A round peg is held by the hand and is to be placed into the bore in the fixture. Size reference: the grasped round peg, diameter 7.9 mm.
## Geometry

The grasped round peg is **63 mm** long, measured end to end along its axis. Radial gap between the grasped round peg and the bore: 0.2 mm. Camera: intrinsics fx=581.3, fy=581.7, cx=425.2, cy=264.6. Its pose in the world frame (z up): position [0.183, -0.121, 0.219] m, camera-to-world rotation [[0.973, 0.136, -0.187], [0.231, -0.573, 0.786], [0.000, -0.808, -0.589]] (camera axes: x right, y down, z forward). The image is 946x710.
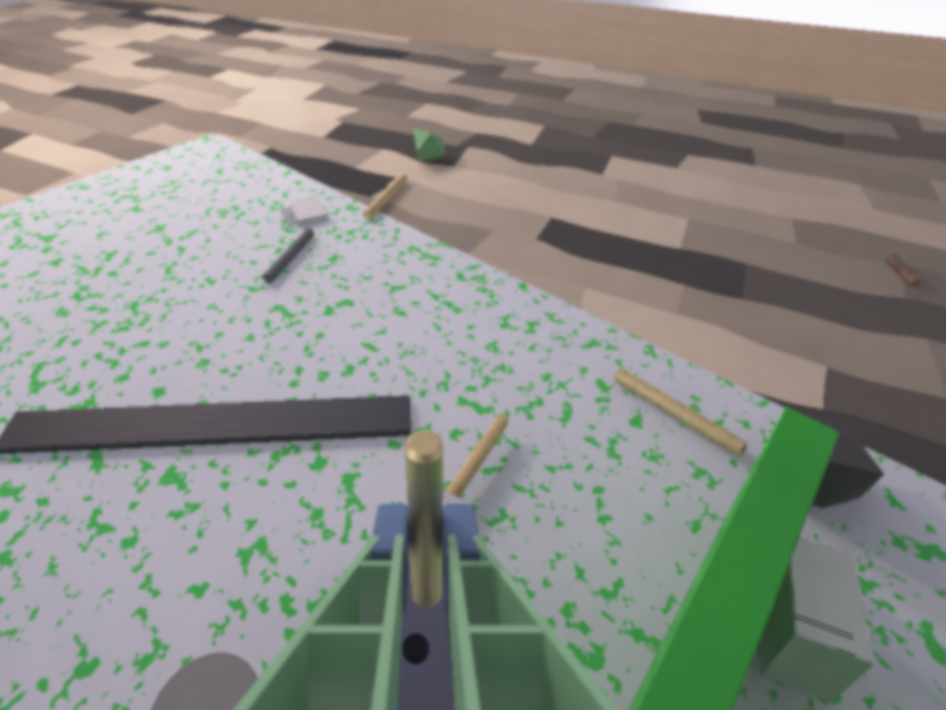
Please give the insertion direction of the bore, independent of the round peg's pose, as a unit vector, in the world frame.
[0.00, 0.00, -1.00]

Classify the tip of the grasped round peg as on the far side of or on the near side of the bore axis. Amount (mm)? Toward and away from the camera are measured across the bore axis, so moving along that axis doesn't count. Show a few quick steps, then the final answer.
Tip at (426,594), bore at (415,648)
Gap along the axis ≈ 28.8 mm
Pushed straight in, it lands at (426,640)
Its miss has a component of 7.1 px to the far side
Scale that way ≈ 3.83 px/mm
Offset = 7.1 / 3.83 = 1.9 mm
Answer: 1.9 mm to the far side

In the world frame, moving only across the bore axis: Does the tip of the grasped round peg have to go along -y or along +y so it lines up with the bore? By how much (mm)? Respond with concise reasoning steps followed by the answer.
Move right ≈ -3.1 mm, along [0.97, 0.25, 0.00]
Move to the far side ≈ -1.9 mm, along [-0.25, 0.97, 0.00]
y: -3.1 × 0.25 + -1.9 × 0.97 = -2.6 mm
Answer: 2.6 mm -y

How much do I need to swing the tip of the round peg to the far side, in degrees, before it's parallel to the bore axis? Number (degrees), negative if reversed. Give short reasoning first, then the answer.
Tip at (426,594)
50 mm back along its center line: (424,482)
If it were straight, that would be at (426,482)
The difference has a component of 0.3 px to the far side
At about 4.19 px/mm, that's 0.3 / 4.19 = 0.1 mm
Its rear end leans asin(0.1 / 50) = 0° that way
Answer: 0

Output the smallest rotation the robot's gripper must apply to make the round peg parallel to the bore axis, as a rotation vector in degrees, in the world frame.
[0, 0, 0]

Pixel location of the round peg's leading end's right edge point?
(437,593)

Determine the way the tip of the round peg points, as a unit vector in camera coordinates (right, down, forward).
[0.01, 0.81, 0.59]

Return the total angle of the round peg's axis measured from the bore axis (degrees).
0
